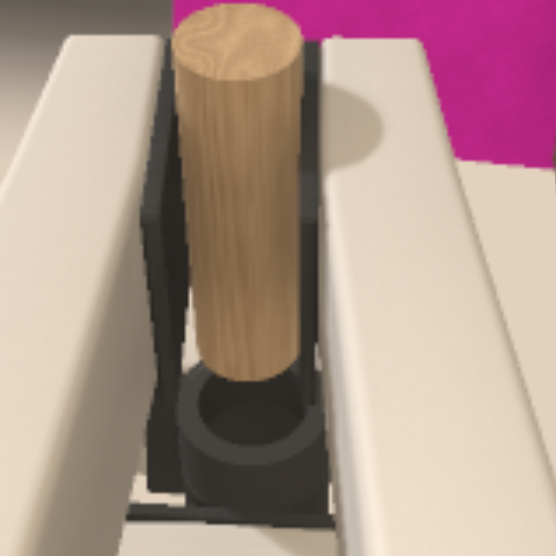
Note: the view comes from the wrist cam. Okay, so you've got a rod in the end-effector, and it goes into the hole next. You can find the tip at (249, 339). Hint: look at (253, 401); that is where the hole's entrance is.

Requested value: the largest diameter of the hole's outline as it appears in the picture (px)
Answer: 110 px
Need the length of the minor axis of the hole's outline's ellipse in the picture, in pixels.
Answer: 87 px
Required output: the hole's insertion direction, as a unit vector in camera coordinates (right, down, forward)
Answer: [0.00, 0.74, 0.68]
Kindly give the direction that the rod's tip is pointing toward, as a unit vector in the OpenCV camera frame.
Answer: [0.00, 0.74, 0.68]
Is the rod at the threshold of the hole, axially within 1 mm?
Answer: no
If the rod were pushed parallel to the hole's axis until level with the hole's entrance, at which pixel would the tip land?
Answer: (252, 415)
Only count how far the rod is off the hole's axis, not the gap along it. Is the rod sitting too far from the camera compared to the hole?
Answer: No
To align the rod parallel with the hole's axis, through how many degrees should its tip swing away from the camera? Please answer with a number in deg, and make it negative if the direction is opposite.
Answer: 0
